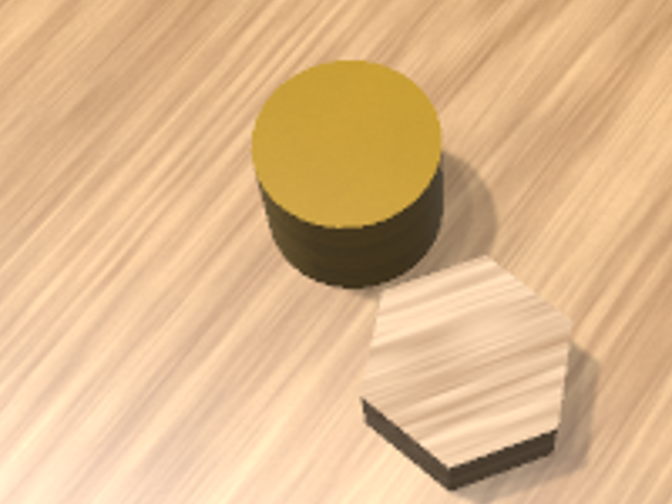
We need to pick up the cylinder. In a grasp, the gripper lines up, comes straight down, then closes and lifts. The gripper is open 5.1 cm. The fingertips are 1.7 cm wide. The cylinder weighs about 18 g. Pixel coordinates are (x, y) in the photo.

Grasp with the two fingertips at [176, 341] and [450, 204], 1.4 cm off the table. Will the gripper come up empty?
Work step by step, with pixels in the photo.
Way in: a finger hits the cylinder at [429, 135].
Answer: Yes.
